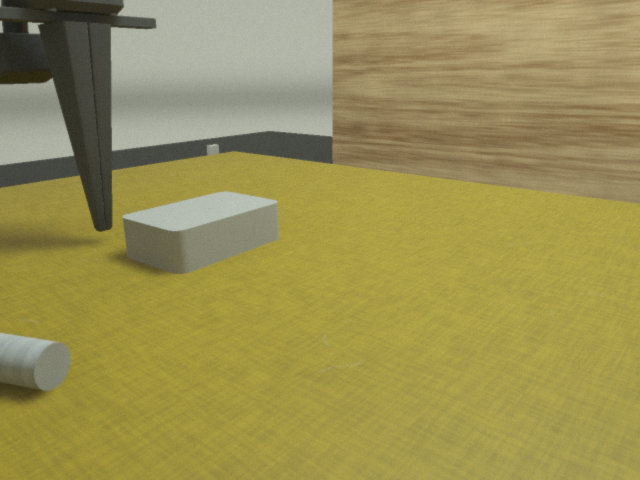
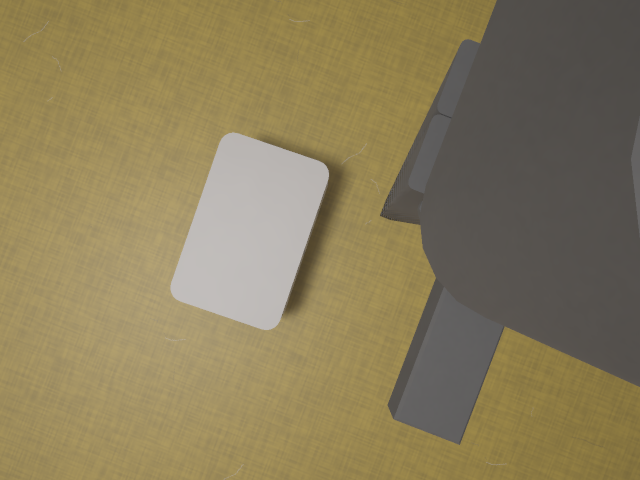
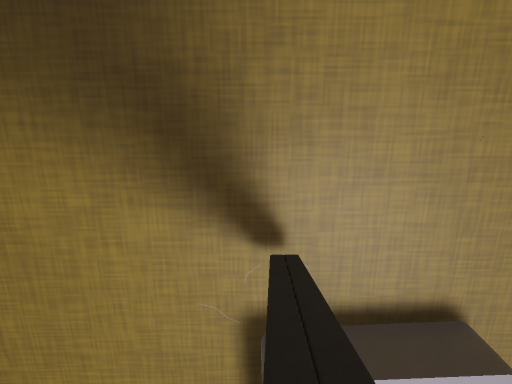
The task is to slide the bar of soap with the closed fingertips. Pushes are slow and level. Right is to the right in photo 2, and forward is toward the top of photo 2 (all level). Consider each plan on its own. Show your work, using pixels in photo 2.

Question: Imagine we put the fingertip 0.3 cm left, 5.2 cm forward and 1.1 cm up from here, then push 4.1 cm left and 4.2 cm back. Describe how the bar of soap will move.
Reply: Center of mass: (254, 231)
Path: (385, 100) to (299, 186)
Looking along the push, its line passes 0.1 cm left of the center of mass.
That leaves almost no lever to turn it.
Answer: It slides along with almost no turn.

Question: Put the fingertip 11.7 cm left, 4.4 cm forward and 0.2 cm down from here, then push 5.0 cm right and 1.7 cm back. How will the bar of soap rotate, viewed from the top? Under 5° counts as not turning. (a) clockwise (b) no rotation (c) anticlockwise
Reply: Center of mass: (254, 231)
Path: (161, 125) to (258, 159)
Looking along the push, its line passes 3.6 cm left of the center of mass.
Pushing on the left turns it clockwise.
Answer: a
